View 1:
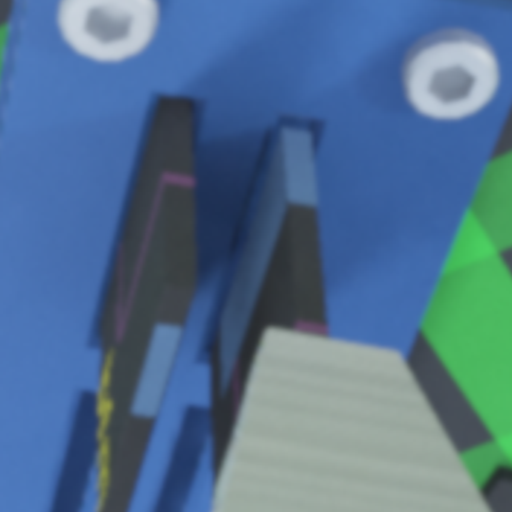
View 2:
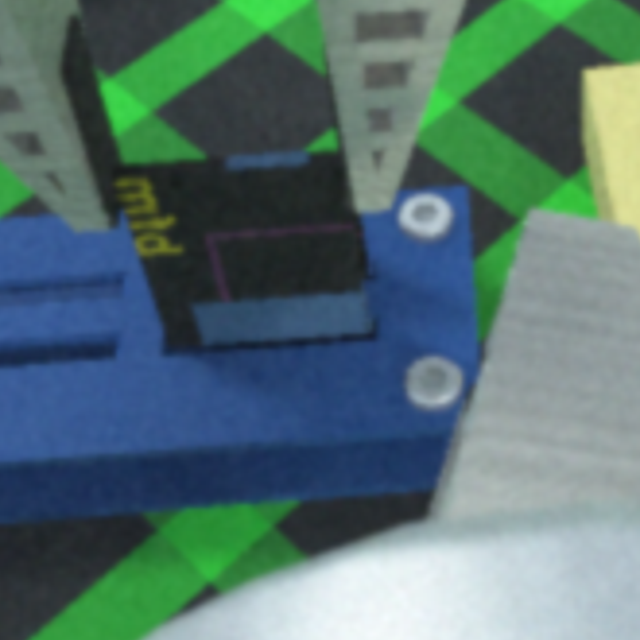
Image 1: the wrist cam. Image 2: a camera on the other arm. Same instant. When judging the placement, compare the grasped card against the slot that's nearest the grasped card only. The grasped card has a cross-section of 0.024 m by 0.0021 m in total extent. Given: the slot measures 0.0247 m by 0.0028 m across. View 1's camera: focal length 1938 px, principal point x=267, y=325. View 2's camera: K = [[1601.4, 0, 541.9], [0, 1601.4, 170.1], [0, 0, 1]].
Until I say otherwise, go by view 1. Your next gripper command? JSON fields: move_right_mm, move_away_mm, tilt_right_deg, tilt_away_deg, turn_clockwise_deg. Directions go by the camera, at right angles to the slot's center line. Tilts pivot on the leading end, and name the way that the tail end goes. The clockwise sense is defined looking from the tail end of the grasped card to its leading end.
{"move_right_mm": 0.0, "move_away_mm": 0.0, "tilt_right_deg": 0, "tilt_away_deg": 0, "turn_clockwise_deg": 0}

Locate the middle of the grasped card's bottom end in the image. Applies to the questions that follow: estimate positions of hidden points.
x=256, y=250

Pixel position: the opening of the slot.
x=256, y=248

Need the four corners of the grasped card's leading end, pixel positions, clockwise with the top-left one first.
x=282, y=126, x=310, y=130, x=233, y=361, x=208, y=357

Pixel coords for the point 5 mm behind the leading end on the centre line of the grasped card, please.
x=259, y=294

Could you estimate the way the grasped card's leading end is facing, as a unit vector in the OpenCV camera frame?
[-0.04, -0.69, 0.72]

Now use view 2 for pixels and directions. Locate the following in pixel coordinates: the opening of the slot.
x=270, y=334

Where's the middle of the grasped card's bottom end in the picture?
x=270, y=333

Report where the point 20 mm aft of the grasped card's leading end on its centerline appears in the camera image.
x=245, y=232

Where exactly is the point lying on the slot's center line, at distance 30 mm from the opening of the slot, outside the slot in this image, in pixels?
x=231, y=177

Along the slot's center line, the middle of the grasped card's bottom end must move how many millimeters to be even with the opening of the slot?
0 mm

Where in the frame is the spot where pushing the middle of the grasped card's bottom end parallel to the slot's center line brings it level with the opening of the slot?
x=270, y=334

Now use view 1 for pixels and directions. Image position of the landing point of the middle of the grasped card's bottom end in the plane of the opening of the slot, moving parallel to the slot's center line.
x=256, y=248
